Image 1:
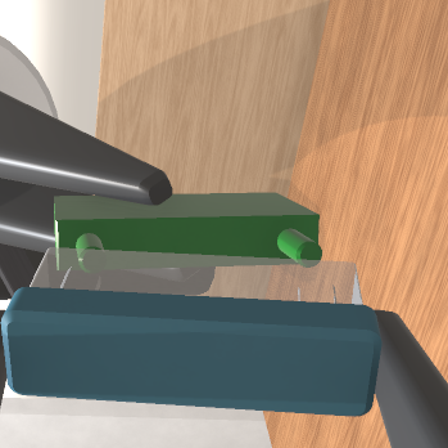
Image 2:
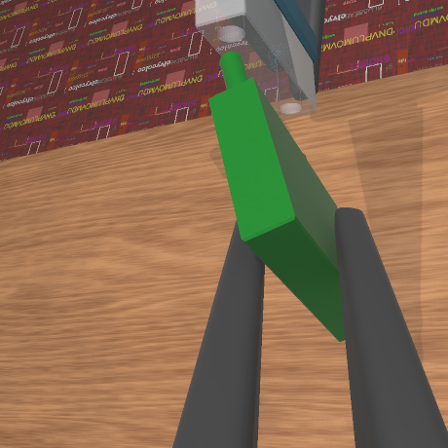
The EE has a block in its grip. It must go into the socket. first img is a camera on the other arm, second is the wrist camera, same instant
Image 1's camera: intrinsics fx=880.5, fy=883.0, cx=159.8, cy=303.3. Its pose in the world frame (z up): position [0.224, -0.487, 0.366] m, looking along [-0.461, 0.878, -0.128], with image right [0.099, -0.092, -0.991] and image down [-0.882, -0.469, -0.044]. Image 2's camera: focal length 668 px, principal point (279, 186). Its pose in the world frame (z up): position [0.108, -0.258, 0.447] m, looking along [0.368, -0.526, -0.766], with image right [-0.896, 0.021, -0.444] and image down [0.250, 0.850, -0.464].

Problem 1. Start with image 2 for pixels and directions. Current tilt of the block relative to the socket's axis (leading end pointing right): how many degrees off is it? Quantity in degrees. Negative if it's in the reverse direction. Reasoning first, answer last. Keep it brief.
Leading end at (266, 112)
30 mm back along its center line: (298, 216)
If it were straight, that would be at (273, 239)
The difference has a component of 25.0 px right
At about 4.84 px/mm, that's 25.0 / 4.84 = 5.2 mm
Its tail end leans asin(5.2 / 30) = 10° that way, so its leading end points left
Answer: -10

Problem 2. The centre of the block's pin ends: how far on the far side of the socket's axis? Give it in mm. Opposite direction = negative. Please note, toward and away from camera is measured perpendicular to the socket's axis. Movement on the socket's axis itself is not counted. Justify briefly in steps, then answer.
Image 2: leading end at (266, 112), socket at (263, 75)
Image 1: leading end at (203, 258), socket at (198, 284)
Let g be the gap along the axis, d the offset away from image 2's camera, and s the offset to the right in image 2
s ≈ 0.1 mm
In image 2 it looks 8.4 mm out along the axis: 0.87 g + 0.5 d = 8.4
In image 1 it looks 0.1 mm across the axis (right is positive): 0.9 d + 0.44 s = 0.1
Solving: g = 9.6 mm, d = 0.1 mm
Answer: +0.1

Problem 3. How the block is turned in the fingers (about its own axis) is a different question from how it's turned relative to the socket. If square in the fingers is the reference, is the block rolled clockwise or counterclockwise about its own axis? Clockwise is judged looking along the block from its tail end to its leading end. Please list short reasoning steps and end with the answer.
Across its leading end, its midline runs from (257, 116) to (275, 108)
Square in the fingers, that would run from (256, 114) to (276, 111)
So it's rolled about 23° counterclockwise
Answer: Counterclockwise

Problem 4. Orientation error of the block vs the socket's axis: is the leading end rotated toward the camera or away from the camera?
Away

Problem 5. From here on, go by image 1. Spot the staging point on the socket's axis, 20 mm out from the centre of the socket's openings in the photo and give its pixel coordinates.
(206, 231)

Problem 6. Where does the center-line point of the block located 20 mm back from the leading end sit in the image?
(185, 237)

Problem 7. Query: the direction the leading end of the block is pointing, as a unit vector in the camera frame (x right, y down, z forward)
[0.13, 0.25, -0.96]

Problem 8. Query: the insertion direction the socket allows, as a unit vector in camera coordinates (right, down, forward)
[-0.11, 0.50, -0.86]

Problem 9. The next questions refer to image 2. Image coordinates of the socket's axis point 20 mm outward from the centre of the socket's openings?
(268, 154)

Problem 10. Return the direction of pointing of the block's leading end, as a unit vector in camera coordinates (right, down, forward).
[-0.22, -0.76, 0.61]

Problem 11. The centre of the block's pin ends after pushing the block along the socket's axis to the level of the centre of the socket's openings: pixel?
(264, 75)

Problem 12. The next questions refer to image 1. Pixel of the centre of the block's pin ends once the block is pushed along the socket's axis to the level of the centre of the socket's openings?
(199, 285)

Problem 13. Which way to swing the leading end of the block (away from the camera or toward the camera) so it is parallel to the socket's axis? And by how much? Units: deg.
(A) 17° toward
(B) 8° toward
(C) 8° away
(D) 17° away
D

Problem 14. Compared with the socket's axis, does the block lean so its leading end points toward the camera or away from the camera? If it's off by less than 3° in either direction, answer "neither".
Toward
